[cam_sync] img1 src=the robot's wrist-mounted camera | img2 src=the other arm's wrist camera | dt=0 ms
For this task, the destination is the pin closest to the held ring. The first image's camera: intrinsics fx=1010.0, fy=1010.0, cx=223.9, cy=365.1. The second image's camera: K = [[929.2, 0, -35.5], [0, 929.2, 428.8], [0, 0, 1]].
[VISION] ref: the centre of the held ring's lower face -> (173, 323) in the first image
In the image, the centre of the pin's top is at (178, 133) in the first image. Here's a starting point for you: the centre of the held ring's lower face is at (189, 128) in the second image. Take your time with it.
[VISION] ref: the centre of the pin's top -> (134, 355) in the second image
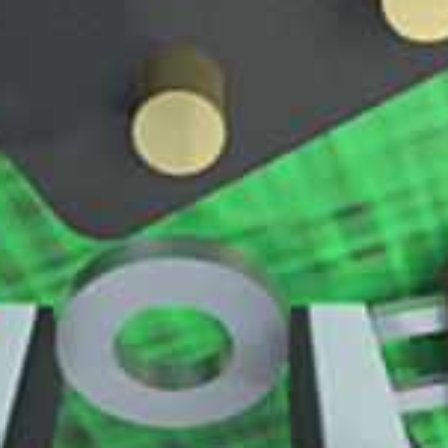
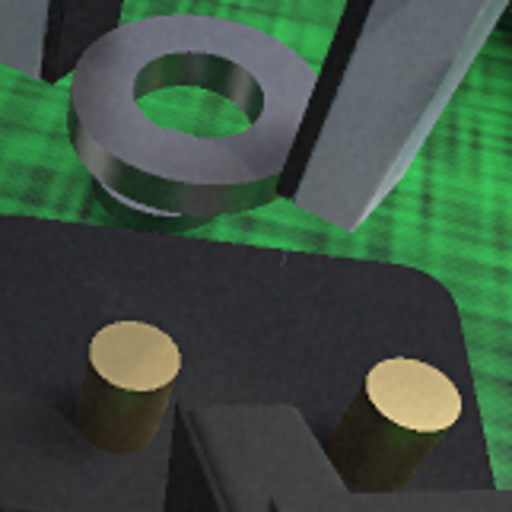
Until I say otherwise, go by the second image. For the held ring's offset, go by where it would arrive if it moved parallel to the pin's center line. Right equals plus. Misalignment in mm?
-1.2 mm
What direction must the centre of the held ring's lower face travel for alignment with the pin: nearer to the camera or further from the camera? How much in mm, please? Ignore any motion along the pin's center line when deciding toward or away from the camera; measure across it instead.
3.2 mm further
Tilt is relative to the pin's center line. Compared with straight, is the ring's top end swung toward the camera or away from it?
The top end is swung toward the camera.
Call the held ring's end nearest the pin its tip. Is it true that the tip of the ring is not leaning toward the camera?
Yes
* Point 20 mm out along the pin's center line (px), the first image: (176, 194)
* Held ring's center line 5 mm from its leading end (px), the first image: (173, 348)
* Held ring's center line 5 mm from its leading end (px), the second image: (197, 95)
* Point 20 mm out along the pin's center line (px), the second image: (158, 270)
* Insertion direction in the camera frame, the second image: [-0.03, 0.58, 0.81]
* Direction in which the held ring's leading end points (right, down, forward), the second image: [0.00, 0.52, 0.85]
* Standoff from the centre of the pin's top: 47.9 mm
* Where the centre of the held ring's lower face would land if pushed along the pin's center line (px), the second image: (124, 367)
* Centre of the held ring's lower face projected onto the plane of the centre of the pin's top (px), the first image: (180, 151)
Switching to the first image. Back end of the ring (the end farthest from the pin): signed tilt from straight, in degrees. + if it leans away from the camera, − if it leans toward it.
4°
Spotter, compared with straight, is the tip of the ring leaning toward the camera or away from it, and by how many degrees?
Toward the camera, 4°
